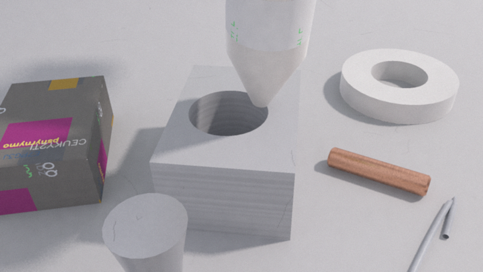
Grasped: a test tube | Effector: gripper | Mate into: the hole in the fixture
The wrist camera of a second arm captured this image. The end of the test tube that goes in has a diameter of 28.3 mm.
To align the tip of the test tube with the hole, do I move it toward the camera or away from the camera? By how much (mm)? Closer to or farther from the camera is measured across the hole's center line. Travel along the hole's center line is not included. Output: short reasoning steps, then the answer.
Bottom at (260, 101), hole at (228, 111)
Gap along the axis ≈ 1.8 mm
Pushed straight in, it lands at (260, 105)
Its miss has a component of 5.9 px away from the camera
Scale that way ≈ 1.45 px/mm
Offset = 5.9 / 1.45 = 4.1 mm
Answer: Toward, 4.1 mm

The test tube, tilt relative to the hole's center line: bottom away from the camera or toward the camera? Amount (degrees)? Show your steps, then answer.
If it were straight, the test tube would be seen about 57° from end-on
It's seen about 47° from end-on
Its top leans 57 - 47 = 10° toward the camera, so its bottom points away from the camera
Answer: Away, 10°

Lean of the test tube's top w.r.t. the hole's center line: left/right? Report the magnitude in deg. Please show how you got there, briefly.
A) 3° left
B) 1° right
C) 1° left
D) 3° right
Bottom at (260, 101)
30 mm back along its center line: (267, 36)
If it were straight, that would be at (261, 28)
The difference has a component of 5.0 px right
At about 2.92 px/mm, that's 5.0 / 2.92 = 1.7 mm
Its top leans asin(1.7 / 30) = 3° that way, so its bottom points left
Answer: D
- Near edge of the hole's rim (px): (227, 136)
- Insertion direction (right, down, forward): [0.02, 0.79, 0.61]
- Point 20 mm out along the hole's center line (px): (226, 65)
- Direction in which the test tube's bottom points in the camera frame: [-0.04, 0.68, 0.73]
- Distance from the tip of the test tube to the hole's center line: 13.3 mm
